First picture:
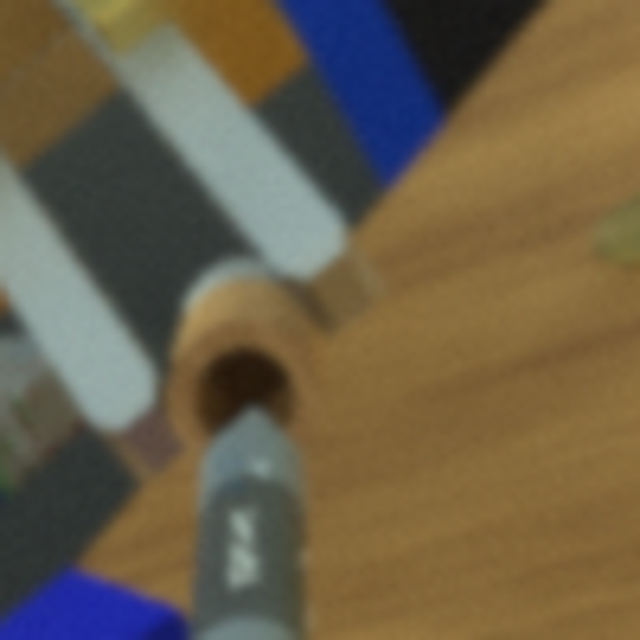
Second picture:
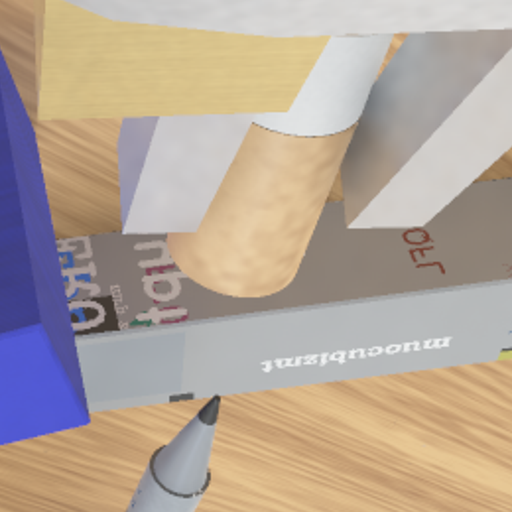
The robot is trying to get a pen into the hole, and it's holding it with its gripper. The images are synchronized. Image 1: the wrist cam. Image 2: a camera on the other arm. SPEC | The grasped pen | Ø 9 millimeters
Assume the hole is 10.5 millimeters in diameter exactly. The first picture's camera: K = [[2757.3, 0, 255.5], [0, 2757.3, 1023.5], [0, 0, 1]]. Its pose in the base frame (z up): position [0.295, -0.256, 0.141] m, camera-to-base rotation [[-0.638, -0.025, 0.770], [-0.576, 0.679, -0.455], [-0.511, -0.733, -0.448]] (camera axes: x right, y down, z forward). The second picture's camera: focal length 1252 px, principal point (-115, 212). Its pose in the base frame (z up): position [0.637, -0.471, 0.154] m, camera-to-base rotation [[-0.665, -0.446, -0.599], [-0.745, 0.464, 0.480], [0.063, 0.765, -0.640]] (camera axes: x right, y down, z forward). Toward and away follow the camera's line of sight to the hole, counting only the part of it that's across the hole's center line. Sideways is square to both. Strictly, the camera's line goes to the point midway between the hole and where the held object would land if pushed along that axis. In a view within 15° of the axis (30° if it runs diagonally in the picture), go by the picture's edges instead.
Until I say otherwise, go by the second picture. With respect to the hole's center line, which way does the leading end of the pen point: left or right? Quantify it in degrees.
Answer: Right, 4°
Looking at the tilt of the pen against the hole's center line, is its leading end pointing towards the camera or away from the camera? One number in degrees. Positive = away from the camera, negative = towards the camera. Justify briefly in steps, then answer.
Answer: Leading end at (217, 397)
20 mm back along its center line: (178, 474)
If it were straight, that would be at (184, 482)
The difference has a component of 5.5 px away from the camera
At about 5.42 px/mm, that's 5.5 / 5.42 = 1.0 mm
Its tail end leans asin(1.0 / 20) = 3° that way, so its leading end points towards the camera
Final answer: -3
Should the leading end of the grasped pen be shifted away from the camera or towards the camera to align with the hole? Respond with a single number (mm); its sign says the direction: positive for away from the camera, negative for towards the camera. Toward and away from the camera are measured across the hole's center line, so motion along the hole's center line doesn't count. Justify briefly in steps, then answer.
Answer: The second picture: leading end at (217, 397), hole at (231, 249)
The first picture: leading end at (255, 408), hole at (245, 398)
Let g be the gap along the axis, d the offset away from the second picture's camera, and s the offset to the right in the second picture
s ≈ 4.7 mm
In the second picture it looks 19.6 mm out along the axis: 0.74 g - 0.67 d + 0.01 s = 19.6
In the first picture it looks 1.0 mm across the axis (right is positive): 0.92 d + 0.4 s = 1.0
Solving: g = 25.6 mm, d = -1.0 mm
Final answer: 1.0
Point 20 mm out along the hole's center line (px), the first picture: (240, 443)
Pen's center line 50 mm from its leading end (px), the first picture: (250, 599)
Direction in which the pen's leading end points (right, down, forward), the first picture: [0.01, -0.49, 0.87]
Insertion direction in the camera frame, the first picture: [0.02, -0.42, 0.91]
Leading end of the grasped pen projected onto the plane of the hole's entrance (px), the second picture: (267, 267)
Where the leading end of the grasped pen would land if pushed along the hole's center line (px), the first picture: (260, 354)
